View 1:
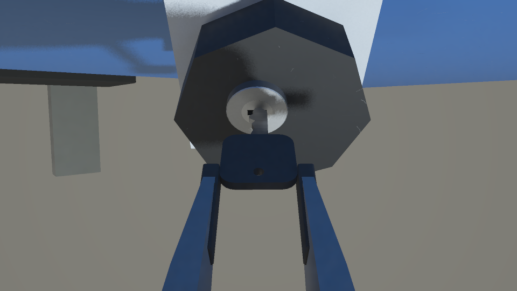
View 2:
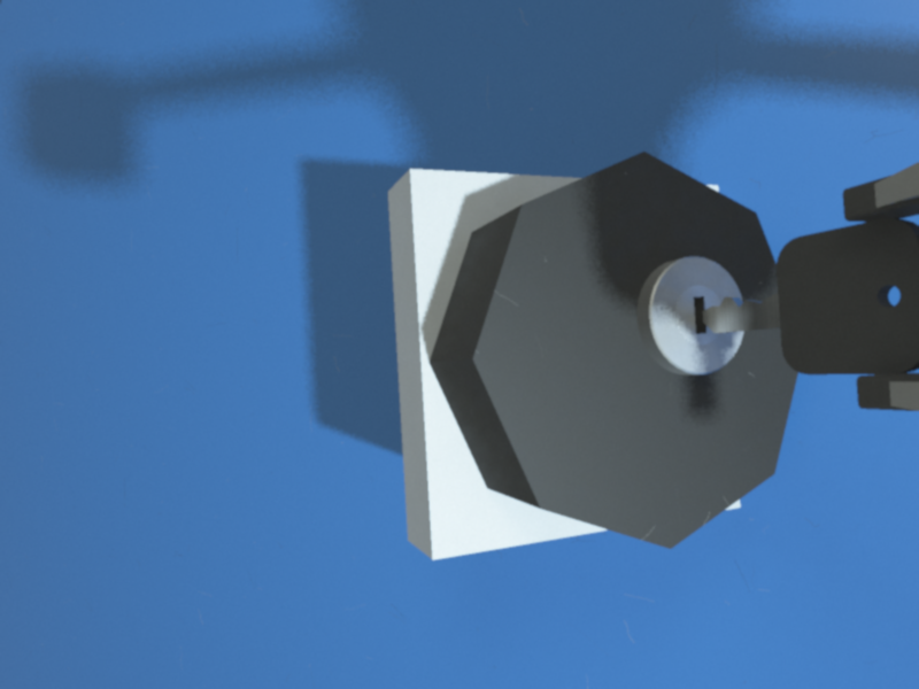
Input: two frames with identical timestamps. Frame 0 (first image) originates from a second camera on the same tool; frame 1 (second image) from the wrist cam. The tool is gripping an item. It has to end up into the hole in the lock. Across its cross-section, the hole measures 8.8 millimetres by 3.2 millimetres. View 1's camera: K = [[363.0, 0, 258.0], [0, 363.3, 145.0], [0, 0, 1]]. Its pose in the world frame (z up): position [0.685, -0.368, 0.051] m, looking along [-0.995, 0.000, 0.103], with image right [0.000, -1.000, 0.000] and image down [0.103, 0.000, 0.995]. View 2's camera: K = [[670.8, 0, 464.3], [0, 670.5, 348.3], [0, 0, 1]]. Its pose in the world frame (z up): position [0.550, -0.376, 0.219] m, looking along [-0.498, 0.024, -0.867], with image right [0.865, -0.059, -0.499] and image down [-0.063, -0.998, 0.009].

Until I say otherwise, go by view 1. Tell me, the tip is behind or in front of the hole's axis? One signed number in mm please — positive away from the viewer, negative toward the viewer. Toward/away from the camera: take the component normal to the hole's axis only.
-1.7
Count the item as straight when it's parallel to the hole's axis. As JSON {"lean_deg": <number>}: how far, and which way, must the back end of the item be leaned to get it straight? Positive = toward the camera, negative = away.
{"lean_deg": -6}
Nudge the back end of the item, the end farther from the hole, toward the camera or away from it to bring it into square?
Away from it
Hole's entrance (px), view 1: (257, 112)
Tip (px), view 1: (257, 110)
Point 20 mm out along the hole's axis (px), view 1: (256, 143)
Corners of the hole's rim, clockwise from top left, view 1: (247, 109), (266, 109), (266, 115), (247, 115)
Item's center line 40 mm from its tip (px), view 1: (258, 169)
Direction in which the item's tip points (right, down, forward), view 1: [-0.01, -0.62, 0.79]
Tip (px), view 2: (706, 316)
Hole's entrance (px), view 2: (699, 315)
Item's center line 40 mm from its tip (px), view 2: (877, 297)
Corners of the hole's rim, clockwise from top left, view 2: (693, 296), (704, 296), (706, 333), (695, 334)
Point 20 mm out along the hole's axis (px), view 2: (766, 306)
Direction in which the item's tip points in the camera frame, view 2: [-0.47, 0.04, 0.88]
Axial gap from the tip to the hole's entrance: 0.3 mm
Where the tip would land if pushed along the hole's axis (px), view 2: (705, 316)
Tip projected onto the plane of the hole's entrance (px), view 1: (257, 109)
